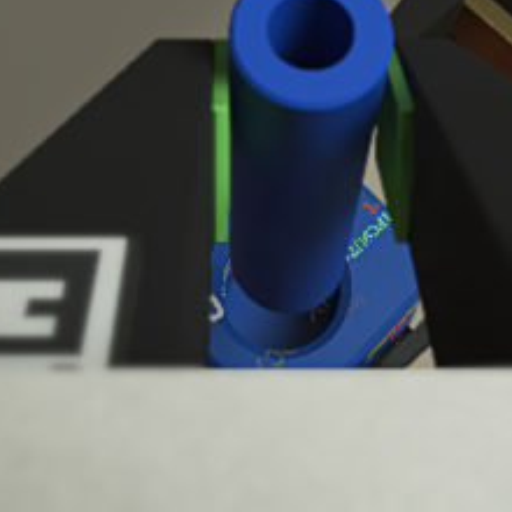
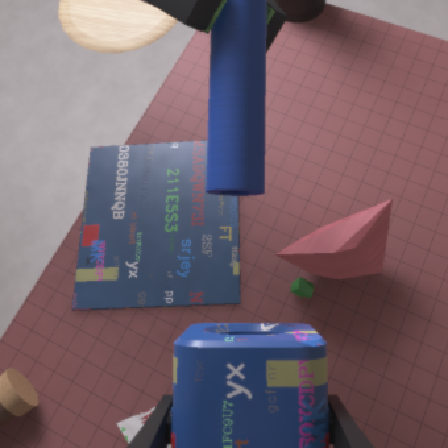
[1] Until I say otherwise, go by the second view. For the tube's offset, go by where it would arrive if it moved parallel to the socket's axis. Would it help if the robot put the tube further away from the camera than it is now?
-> No

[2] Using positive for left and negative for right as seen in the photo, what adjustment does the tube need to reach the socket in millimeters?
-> -4.3 mm

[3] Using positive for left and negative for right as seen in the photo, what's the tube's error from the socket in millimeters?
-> +4.3 mm

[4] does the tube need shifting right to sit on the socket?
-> yes
